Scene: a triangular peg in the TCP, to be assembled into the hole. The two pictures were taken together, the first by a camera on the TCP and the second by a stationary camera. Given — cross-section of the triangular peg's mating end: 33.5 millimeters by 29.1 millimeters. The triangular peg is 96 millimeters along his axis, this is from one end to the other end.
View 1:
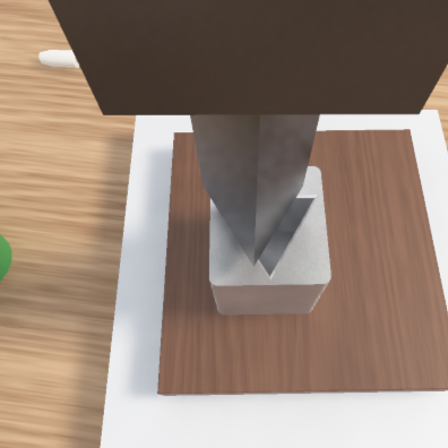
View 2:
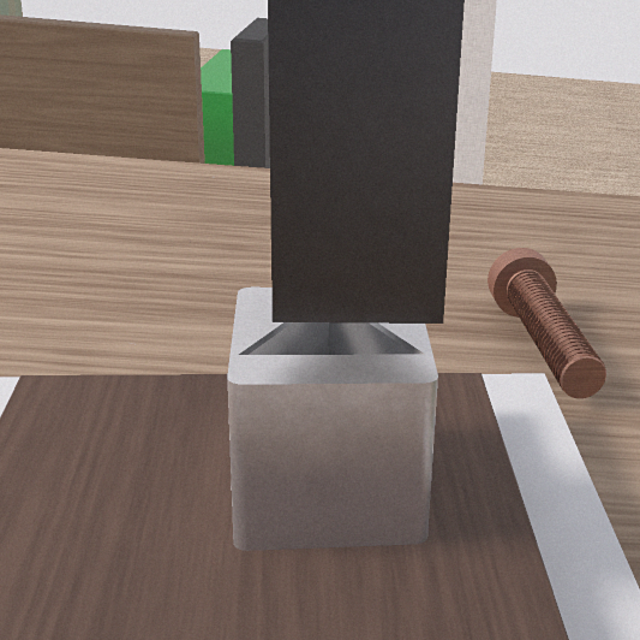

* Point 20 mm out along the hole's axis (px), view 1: (271, 190)
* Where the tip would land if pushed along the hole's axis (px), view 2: (356, 332)
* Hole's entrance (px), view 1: (267, 222)
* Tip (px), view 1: (253, 212)
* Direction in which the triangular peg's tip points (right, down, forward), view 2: [-0.09, 0.89, 0.44]
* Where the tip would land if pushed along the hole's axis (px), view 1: (253, 221)
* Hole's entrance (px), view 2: (331, 331)
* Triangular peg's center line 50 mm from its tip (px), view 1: (256, 91)
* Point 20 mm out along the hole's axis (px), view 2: (333, 240)
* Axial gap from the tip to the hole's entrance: 7 mm
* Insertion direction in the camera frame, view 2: [-0.09, 0.89, 0.44]
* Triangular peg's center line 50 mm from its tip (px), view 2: (363, 55)

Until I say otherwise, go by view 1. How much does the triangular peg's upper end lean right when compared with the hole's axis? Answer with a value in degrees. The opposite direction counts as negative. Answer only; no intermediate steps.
0
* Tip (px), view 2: (357, 302)

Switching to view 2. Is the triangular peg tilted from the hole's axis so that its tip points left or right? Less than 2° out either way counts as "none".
none

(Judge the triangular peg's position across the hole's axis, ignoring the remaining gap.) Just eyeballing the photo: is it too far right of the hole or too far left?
It's too far right.
